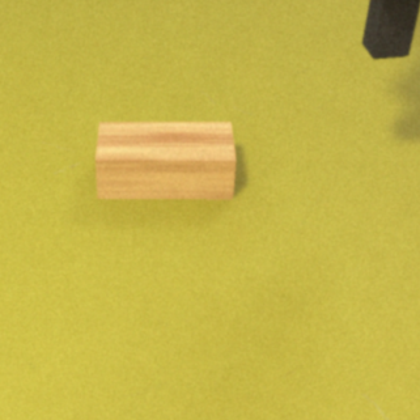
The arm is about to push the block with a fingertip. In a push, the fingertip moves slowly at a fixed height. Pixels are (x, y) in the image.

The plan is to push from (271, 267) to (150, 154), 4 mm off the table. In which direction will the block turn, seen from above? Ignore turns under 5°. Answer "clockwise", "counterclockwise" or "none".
counterclockwise
